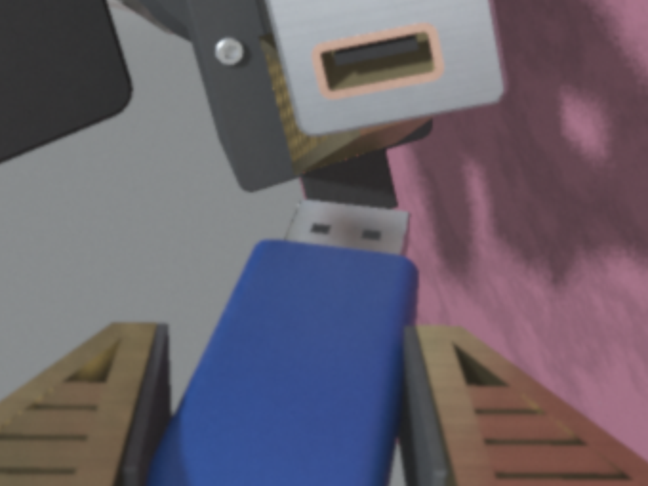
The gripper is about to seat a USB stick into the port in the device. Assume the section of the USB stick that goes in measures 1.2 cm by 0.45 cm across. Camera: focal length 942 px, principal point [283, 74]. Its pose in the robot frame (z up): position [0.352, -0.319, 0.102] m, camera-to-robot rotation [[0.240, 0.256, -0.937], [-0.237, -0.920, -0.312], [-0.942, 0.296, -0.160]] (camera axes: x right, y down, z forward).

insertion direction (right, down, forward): [0.09, -0.34, 0.94]
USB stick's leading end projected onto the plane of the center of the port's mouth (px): [356, 176]
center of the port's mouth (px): [377, 61]
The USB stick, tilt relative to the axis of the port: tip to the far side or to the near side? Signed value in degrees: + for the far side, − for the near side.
-2
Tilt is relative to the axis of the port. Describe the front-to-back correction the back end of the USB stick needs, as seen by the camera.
Leaning toward the camera
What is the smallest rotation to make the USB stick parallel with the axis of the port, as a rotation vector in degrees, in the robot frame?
[0, 8, 0]
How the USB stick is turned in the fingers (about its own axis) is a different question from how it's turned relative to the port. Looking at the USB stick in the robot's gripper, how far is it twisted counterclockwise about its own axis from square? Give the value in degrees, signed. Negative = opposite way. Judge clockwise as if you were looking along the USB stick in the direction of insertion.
0
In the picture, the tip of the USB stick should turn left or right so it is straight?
left
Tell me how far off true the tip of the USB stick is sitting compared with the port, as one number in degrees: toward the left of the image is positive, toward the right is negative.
-8°
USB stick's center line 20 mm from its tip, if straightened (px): [349, 332]
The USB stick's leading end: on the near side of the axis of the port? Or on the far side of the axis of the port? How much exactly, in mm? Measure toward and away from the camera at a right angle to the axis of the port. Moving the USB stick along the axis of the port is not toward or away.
15 mm to the far side
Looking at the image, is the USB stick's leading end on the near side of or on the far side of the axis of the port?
far side
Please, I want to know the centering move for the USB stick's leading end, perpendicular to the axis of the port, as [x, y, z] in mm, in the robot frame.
[1.8, 13.7, -5.1]
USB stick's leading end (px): [354, 222]
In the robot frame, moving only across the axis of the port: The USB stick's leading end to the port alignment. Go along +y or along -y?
+y
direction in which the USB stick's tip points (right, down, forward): [0.23, -0.37, 0.90]
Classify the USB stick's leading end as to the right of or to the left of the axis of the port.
left
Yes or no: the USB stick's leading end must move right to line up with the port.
yes
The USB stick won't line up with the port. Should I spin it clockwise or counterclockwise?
Spin it 14° counterclockwise.
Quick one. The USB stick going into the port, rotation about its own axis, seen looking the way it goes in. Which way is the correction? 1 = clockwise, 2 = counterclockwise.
2
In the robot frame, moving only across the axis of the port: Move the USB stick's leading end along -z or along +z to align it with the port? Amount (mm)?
5 mm -z
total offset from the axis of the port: 15 mm
